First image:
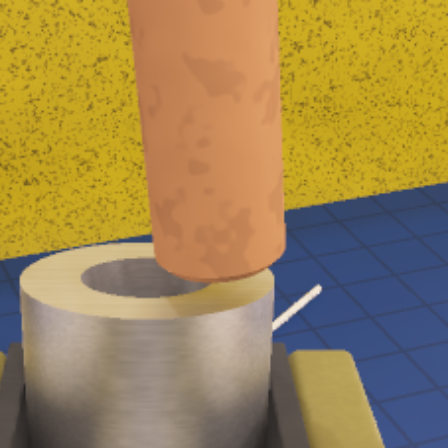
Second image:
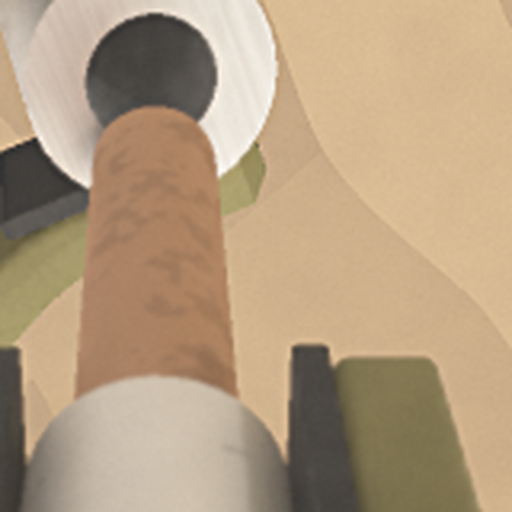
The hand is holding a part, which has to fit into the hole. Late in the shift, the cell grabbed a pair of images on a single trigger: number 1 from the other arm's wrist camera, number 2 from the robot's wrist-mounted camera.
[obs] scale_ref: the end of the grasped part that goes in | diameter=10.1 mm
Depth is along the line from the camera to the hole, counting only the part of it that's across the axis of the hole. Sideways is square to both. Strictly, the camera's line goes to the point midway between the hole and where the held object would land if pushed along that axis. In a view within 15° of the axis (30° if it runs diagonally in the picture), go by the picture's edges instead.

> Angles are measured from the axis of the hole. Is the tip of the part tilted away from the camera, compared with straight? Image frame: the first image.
Yes

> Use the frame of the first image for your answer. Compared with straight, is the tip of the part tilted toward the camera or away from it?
The tip is tilted 8° away from the camera.

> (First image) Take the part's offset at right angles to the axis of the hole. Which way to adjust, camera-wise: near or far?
Far.

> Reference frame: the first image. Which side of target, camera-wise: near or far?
Near.

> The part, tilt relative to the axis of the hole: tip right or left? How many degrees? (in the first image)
6° right

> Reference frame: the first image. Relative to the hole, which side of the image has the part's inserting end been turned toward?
Right

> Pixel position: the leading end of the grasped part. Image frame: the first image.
(220, 258)

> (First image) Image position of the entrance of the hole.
(147, 276)

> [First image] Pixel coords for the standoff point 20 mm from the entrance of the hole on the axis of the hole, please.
(147, 8)

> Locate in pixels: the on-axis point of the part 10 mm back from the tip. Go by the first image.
(211, 130)

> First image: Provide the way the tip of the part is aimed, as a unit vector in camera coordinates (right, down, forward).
[0.10, 0.81, 0.57]

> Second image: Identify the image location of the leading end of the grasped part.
(154, 164)

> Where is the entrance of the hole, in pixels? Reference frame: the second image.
(151, 80)

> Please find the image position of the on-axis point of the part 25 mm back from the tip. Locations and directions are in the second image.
(155, 291)

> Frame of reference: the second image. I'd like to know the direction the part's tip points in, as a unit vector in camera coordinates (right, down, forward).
[-0.01, -0.56, 0.83]

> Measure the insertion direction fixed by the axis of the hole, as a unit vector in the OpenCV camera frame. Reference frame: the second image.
[-0.18, -0.58, 0.79]

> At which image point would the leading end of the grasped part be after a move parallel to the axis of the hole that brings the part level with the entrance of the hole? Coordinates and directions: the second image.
(149, 154)

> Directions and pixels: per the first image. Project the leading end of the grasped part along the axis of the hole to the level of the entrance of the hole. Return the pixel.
(219, 285)
